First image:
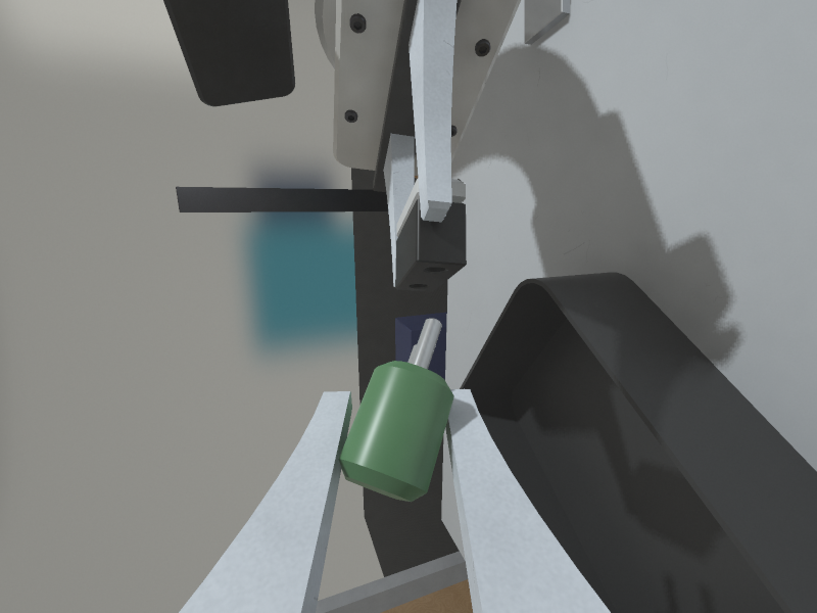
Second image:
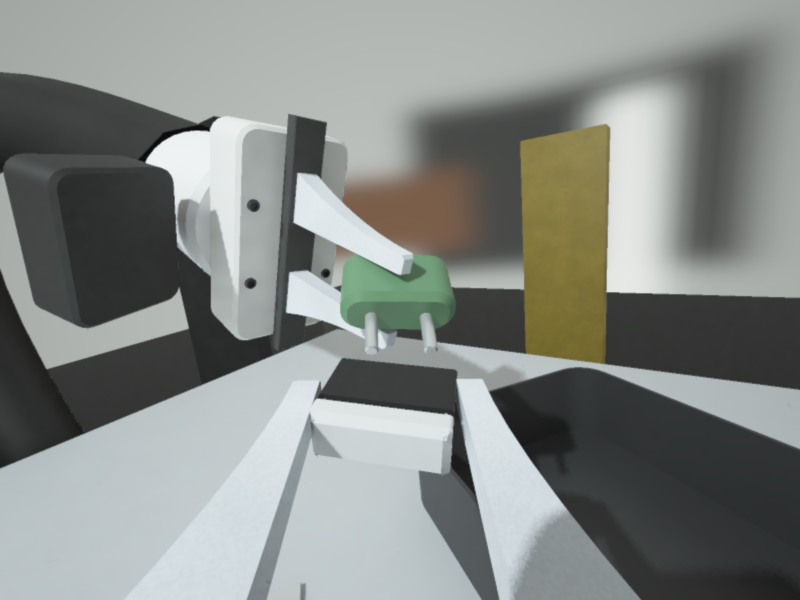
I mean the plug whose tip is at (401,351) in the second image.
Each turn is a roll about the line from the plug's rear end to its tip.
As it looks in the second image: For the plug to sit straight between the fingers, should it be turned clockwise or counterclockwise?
Clockwise
